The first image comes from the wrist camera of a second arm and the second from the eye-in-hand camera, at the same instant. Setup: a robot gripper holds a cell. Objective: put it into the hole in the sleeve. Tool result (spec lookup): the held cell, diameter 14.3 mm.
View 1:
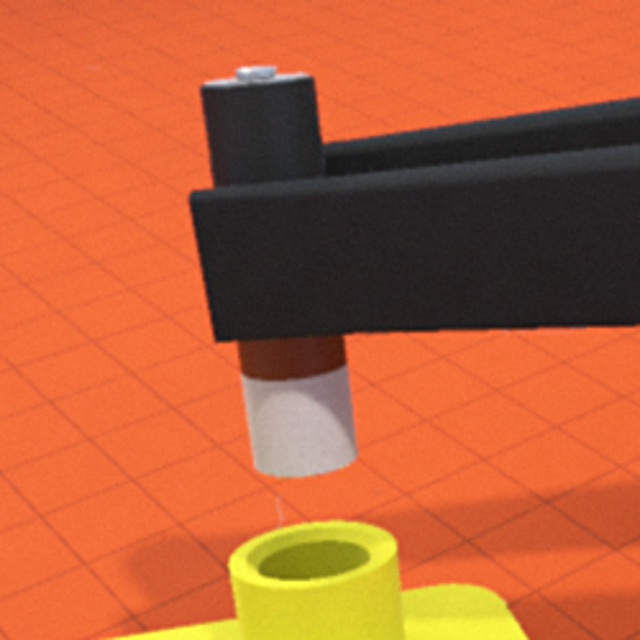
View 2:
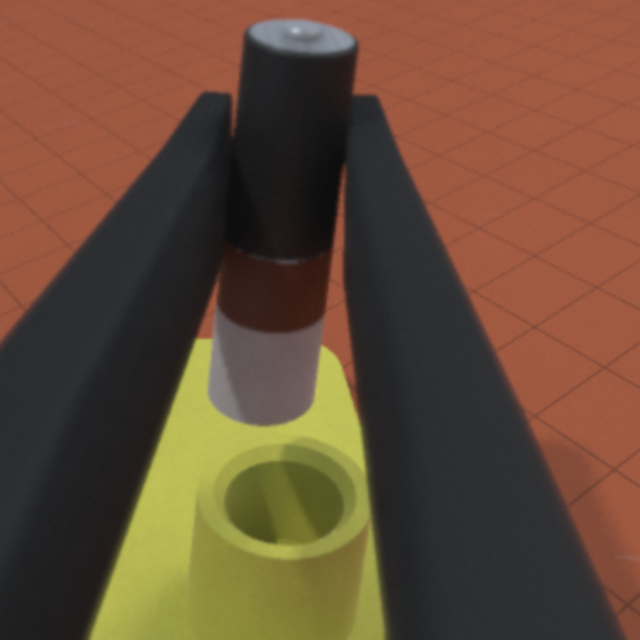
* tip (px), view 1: (306, 461)
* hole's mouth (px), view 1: (313, 552)
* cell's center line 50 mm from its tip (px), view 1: (256, 78)
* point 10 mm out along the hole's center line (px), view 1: (304, 488)
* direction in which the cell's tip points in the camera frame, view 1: [0.07, 0.92, 0.39]
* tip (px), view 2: (261, 393)
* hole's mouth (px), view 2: (285, 491)
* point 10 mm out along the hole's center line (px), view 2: (293, 428)
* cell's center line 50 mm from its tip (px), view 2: (302, 35)
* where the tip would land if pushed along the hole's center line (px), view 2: (249, 495)
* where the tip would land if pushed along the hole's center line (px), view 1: (320, 565)
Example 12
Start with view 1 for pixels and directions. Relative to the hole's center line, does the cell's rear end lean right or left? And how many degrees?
0°
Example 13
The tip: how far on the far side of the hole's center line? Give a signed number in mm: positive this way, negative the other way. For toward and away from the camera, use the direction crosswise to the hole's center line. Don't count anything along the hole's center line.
-5.0
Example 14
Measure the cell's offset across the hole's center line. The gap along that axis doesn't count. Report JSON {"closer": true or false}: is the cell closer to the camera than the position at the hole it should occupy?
{"closer": true}
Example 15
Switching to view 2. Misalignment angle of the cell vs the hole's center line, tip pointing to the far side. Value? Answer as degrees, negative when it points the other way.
0
